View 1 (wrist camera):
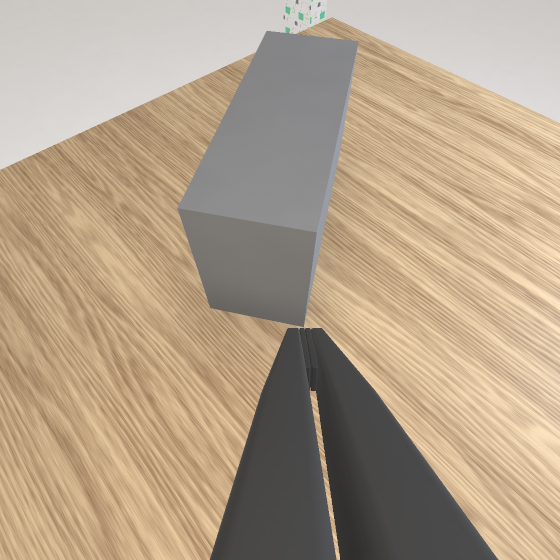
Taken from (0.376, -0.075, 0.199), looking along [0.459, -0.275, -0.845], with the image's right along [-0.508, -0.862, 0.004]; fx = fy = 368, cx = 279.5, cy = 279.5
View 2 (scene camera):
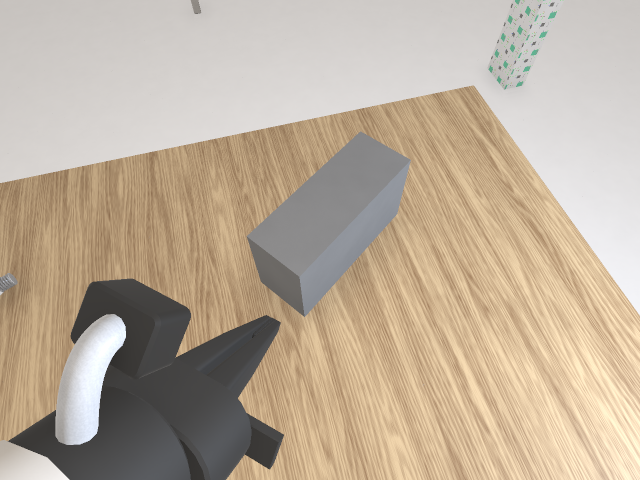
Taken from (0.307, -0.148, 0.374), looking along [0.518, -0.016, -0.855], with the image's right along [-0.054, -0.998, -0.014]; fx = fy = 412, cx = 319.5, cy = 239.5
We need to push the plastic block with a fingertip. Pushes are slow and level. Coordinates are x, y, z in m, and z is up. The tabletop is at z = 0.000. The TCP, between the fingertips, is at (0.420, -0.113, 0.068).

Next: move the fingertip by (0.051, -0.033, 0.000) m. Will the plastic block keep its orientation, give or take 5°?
Yes.

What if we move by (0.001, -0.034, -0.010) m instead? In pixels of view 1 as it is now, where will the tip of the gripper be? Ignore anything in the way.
(368, 309)

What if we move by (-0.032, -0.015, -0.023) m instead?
(374, 407)

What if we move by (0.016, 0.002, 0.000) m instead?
(280, 309)

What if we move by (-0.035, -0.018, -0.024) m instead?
(383, 409)
